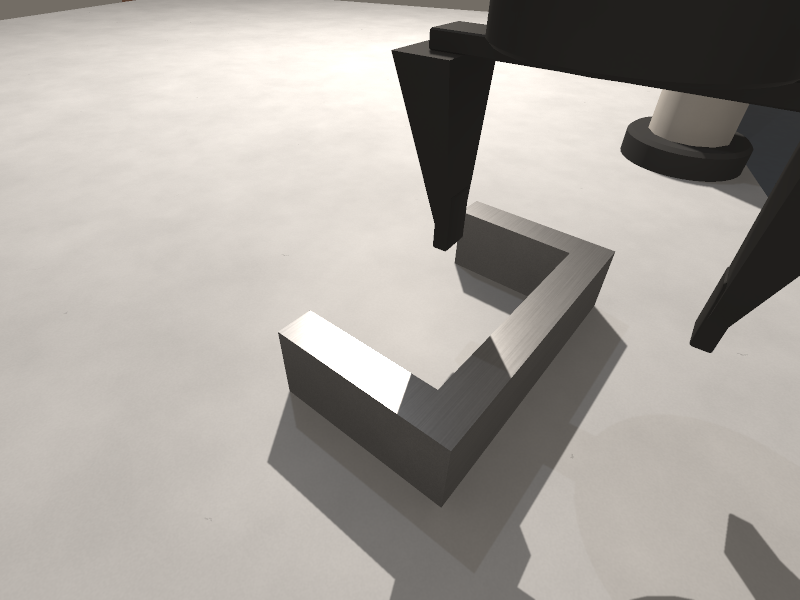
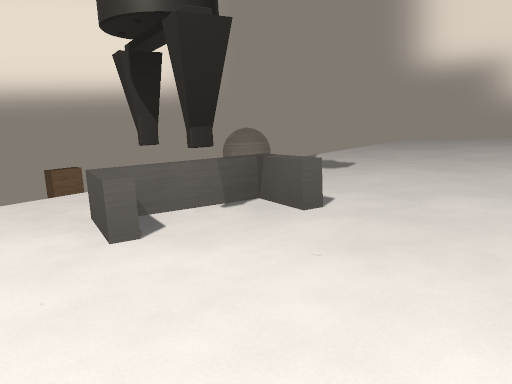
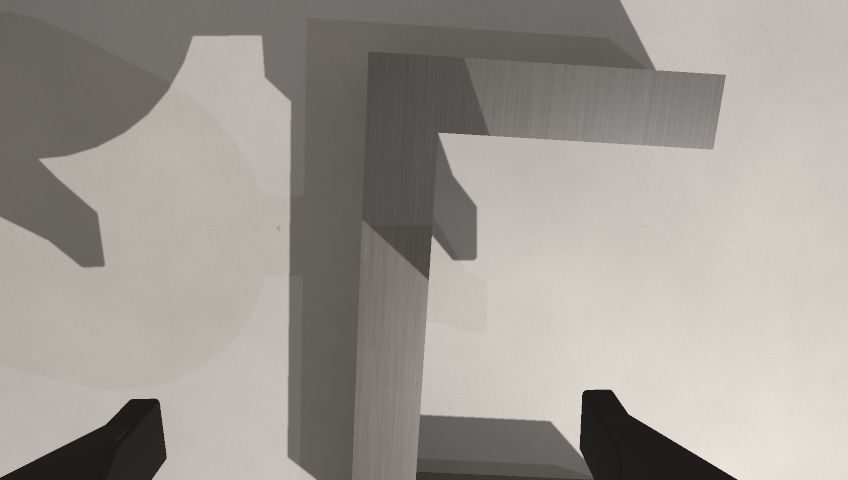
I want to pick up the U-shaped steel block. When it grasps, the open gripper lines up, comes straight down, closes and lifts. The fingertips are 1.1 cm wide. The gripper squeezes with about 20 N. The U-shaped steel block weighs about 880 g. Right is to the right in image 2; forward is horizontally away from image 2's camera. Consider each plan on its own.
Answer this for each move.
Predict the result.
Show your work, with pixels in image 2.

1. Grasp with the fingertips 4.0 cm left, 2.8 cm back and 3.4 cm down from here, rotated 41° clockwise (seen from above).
Open fingertips: (59, 224) and (132, 194)
Their height above the table: 0.8 cm
Way in: clear.
The fingers overlap it by 2.3 cm from their tips.
They meet a corner or a slope.
That's too steep for friction to hold.
Answer: It slips out as the fingers close.

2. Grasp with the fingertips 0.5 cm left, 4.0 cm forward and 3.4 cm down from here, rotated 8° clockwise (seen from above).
Open fingertips: (167, 181) and (194, 194)
Their height above the table: 0.8 cm
Way in: a finger hits the U-shaped steel block at (202, 161).
Answer: A finger hits the U-shaped steel block on the way in.
